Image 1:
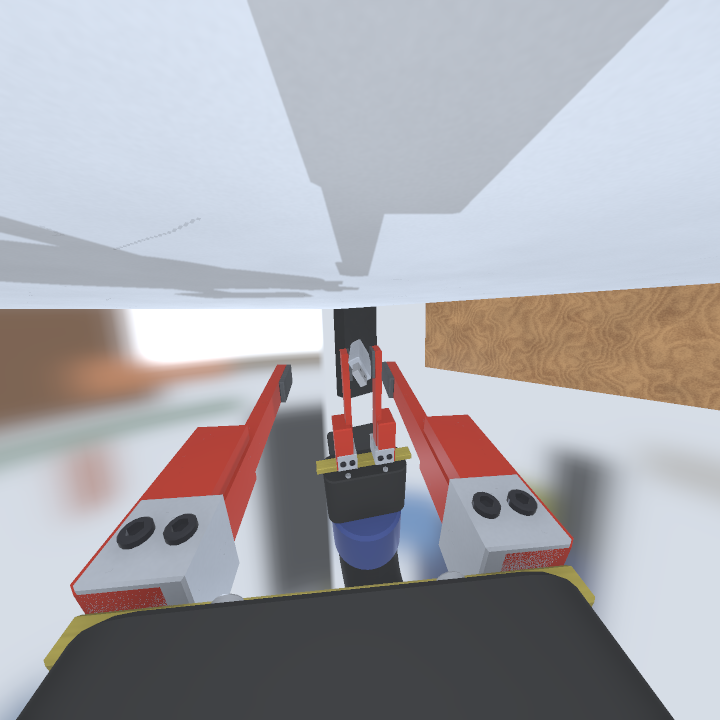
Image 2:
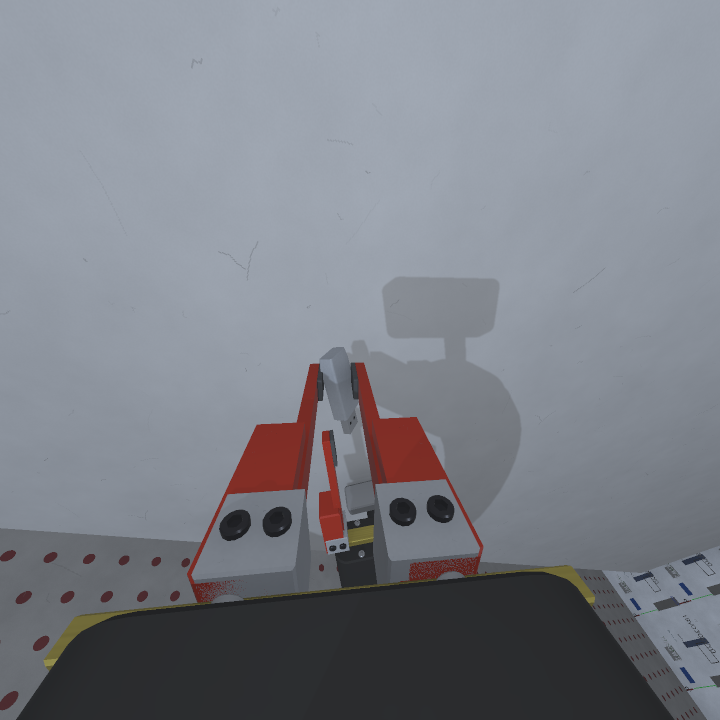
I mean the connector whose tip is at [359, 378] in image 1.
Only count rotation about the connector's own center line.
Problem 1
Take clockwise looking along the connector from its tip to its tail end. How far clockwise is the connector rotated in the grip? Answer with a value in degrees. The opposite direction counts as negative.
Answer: -27

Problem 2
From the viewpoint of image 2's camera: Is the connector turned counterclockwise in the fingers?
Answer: No

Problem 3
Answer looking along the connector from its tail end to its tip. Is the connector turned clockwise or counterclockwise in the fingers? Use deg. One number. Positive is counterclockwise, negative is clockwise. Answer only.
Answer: -27

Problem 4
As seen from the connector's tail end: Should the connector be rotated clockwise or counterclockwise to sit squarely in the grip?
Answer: Counterclockwise
